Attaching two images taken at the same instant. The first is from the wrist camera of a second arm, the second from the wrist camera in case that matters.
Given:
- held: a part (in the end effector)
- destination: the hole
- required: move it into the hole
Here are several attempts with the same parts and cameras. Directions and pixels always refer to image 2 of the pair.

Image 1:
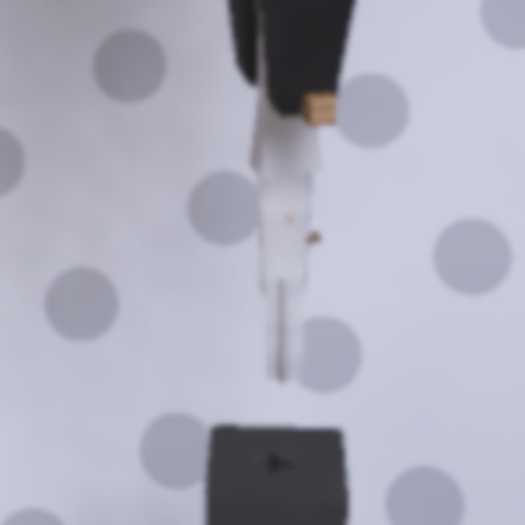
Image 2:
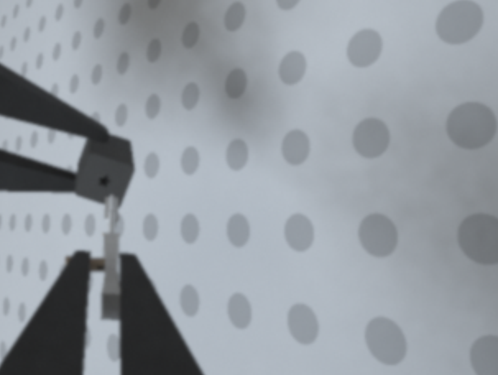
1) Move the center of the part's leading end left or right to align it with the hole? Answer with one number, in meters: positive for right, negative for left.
-0.0021

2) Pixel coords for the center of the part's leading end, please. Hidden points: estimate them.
(111, 199)

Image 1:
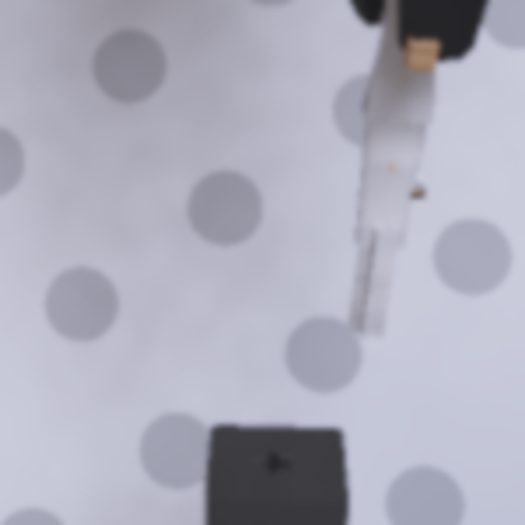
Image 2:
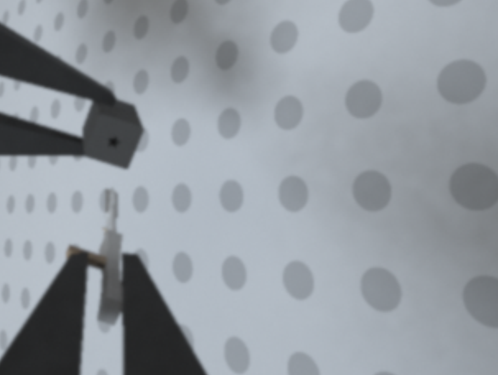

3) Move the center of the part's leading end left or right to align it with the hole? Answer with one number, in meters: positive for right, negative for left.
0.0044

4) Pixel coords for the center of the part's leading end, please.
(110, 192)

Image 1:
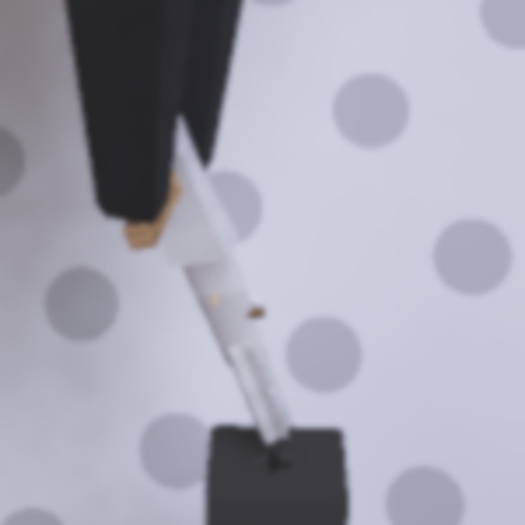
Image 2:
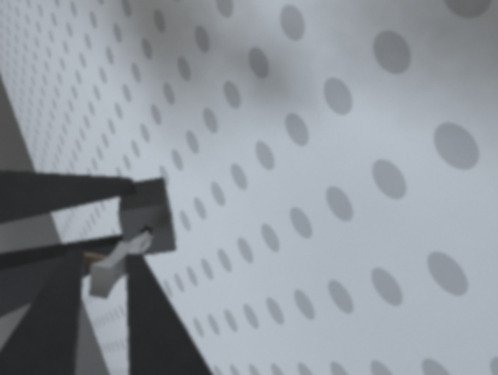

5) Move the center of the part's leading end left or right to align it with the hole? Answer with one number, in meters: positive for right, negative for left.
0.0000

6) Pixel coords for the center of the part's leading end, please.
(147, 237)
